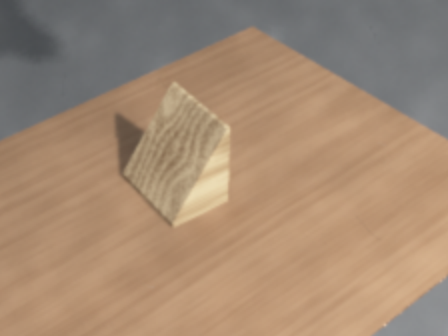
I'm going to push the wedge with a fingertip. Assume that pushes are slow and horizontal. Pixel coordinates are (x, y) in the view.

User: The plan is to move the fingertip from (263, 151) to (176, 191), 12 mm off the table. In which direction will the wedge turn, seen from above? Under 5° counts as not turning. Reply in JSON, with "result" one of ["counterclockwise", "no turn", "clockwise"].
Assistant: {"result": "clockwise"}
